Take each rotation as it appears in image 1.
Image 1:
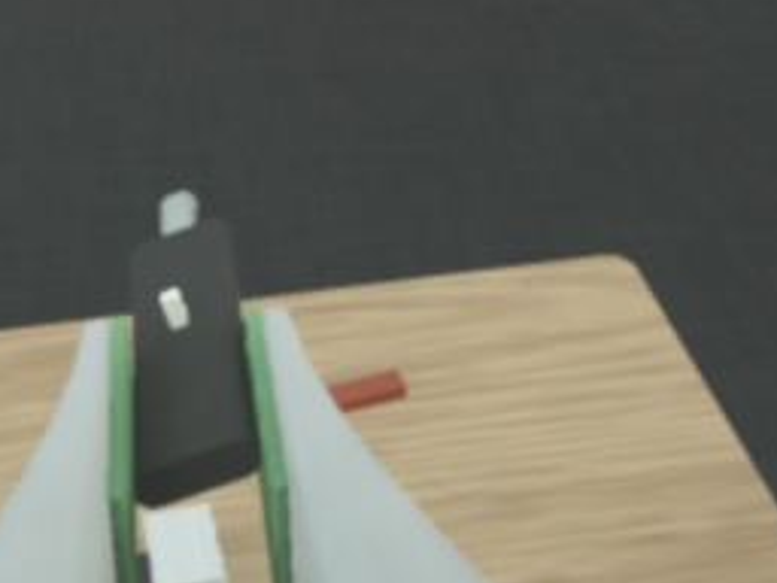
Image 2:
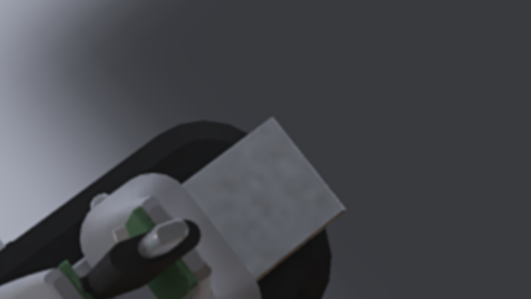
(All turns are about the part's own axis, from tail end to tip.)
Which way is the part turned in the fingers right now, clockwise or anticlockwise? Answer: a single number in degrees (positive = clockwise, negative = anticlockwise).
-17.4

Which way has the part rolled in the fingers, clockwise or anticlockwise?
anticlockwise
